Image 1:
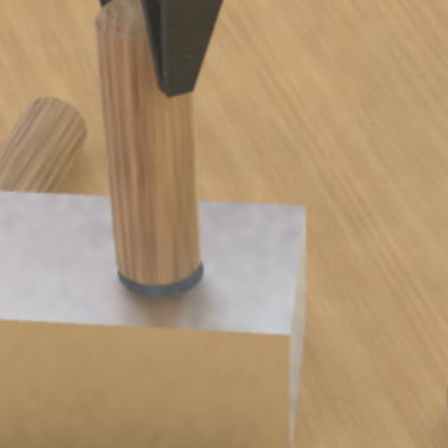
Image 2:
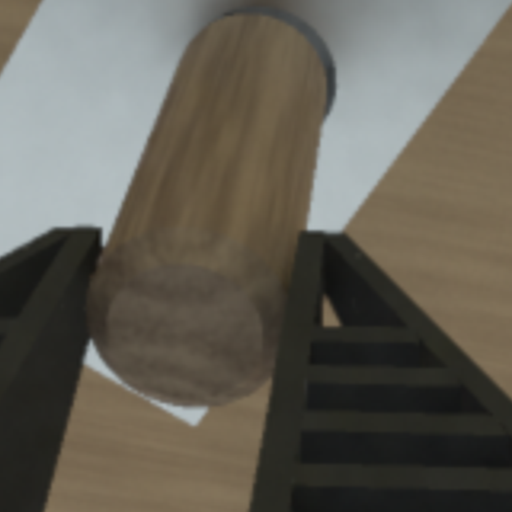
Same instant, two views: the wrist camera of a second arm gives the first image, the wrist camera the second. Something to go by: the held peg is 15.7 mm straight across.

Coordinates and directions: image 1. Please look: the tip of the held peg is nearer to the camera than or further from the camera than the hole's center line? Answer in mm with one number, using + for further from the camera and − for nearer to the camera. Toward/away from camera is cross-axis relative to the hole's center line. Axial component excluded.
0.7
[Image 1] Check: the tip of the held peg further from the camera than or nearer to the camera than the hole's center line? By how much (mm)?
Further, 0.7 mm
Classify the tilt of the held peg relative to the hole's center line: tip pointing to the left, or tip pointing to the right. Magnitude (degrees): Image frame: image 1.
Right, 1°
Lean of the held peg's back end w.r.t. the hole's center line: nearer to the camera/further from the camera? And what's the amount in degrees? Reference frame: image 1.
0°
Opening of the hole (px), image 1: (160, 270)
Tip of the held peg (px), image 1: (159, 267)
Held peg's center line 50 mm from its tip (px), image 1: (142, 25)
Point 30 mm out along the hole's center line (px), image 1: (152, 132)
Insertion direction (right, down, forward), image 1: [0.00, 0.78, 0.63]
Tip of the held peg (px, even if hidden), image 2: (253, 81)
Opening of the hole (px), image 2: (260, 81)
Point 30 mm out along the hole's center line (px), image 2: (233, 200)
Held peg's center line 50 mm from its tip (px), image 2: (190, 313)
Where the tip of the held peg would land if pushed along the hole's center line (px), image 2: (253, 81)
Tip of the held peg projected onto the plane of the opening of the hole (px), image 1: (159, 268)
